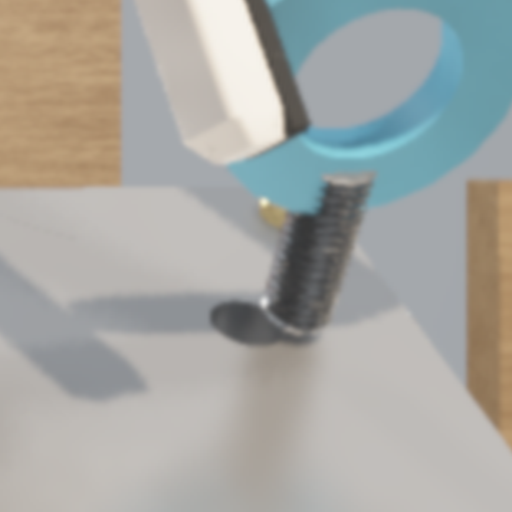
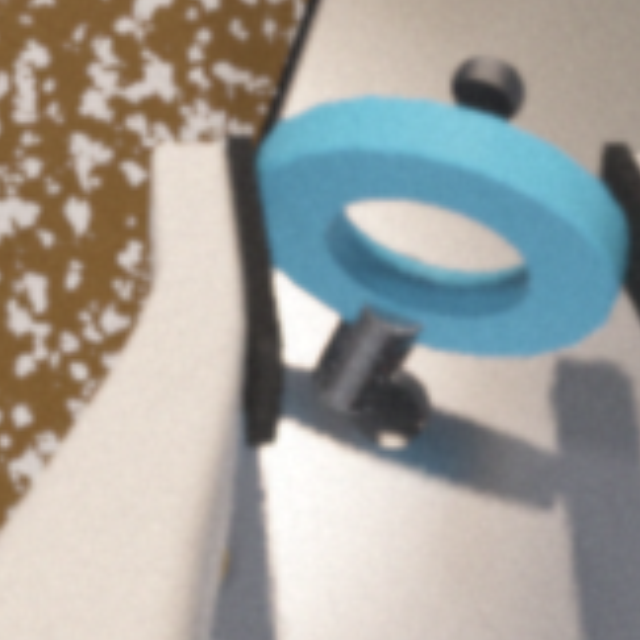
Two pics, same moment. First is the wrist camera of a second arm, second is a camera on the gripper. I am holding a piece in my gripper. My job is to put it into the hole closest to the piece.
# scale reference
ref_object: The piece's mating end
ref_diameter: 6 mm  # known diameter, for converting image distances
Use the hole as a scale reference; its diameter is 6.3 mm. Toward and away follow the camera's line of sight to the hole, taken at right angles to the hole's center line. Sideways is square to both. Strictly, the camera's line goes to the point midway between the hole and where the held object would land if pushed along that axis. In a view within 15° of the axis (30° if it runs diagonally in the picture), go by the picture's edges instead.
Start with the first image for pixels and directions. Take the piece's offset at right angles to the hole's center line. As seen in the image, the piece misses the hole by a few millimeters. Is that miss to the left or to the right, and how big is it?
To the right, 3.5 mm
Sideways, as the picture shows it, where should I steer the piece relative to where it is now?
Further left
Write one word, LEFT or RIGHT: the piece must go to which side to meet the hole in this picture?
LEFT
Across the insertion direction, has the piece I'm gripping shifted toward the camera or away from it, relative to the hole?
It has shifted away from the camera.
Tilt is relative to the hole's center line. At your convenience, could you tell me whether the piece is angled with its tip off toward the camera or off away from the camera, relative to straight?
Away
